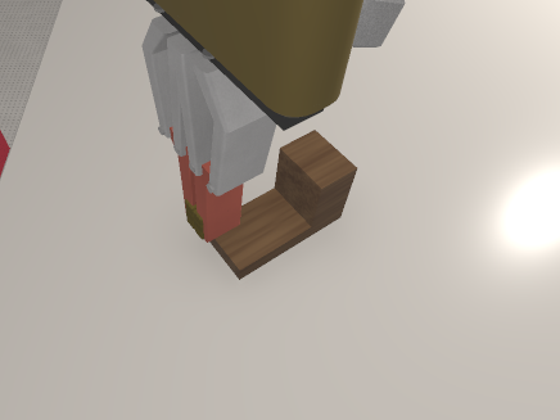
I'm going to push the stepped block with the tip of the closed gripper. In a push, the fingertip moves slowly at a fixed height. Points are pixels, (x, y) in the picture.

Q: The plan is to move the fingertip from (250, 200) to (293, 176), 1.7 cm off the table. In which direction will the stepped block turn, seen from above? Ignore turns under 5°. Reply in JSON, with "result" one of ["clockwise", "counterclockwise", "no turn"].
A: {"result": "clockwise"}
